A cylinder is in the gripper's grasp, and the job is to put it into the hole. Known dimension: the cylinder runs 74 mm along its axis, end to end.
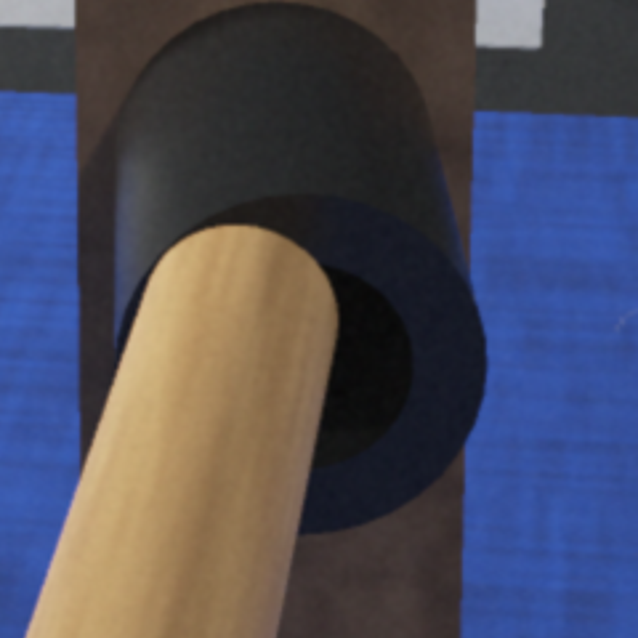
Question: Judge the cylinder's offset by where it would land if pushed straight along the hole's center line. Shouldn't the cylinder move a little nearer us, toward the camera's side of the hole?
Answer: No
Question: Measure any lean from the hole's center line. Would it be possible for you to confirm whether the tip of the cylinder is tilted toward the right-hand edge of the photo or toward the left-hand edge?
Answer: It is tilted toward the right-hand edge.
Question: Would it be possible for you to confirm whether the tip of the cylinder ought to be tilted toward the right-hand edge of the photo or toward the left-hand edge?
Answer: It ought to be tilted toward the left-hand edge.
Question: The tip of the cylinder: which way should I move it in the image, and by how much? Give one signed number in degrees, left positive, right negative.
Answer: 8°
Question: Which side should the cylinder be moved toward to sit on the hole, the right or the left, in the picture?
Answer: right
